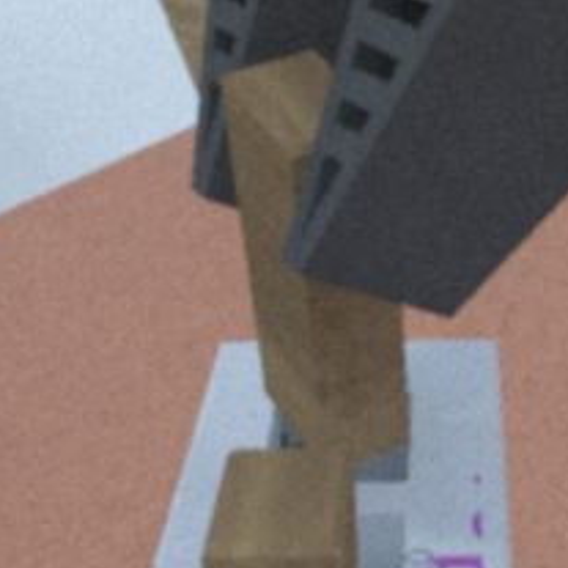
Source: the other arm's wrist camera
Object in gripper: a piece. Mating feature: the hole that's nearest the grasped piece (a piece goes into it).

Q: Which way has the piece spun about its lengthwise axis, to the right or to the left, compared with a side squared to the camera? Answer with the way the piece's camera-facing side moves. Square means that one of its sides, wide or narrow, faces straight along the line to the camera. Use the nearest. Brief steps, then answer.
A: Across its tip, its midline runs from (301, 436) to (371, 408)
Square to the camera, that would run from (298, 426) to (376, 418)
So it's rolled about 22° to the right
Final answer: right
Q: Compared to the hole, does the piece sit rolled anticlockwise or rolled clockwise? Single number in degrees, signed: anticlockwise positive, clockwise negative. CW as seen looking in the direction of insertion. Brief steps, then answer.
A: Across its tip, its midline runs from (301, 436) to (371, 408)
Matched to the hole, that would run from (298, 423) to (376, 421)
So it's rolled about 29° anticlockwise
Final answer: 29
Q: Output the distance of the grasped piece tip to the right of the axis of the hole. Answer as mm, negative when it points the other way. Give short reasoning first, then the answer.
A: Tip at (337, 422), hole at (339, 436)
Gap along the axis ≈ 3.5 mm
Pushed straight in, it lands at (338, 453)
Its miss has a component of 1.8 px to the left
Scale that way ≈ 9.95 px/mm
Offset = 1.8 / 9.95 = 0.2 mm
Final answer: -0.2
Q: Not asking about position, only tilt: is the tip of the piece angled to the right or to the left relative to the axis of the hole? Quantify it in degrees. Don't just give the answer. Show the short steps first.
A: Tip at (337, 422)
30 mm back along its center line: (311, 172)
If it were straight, that would be at (324, 132)
The difference has a component of 14.5 px to the left
At about 11.26 px/mm, that's 14.5 / 11.26 = 1.3 mm
Its tail end leans asin(1.3 / 30) = 2° that way, so its tip points to the right
Final answer: 2° right
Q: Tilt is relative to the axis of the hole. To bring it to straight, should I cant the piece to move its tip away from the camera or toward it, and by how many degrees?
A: Tip toward the camera, 16°
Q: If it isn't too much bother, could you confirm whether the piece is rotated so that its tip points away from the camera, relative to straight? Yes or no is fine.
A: Yes
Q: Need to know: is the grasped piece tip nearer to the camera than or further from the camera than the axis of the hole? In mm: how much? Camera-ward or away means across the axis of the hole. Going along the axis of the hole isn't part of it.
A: 3.7 mm nearer
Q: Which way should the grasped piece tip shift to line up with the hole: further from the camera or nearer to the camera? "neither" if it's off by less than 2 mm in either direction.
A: further
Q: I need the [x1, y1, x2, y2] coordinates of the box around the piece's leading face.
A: [274, 372, 402, 475]
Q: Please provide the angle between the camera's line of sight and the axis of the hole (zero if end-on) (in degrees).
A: 62
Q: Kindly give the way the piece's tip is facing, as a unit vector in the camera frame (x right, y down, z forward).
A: [-0.02, 0.76, 0.65]
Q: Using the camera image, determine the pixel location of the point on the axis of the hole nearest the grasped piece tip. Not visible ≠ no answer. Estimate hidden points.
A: (338, 405)
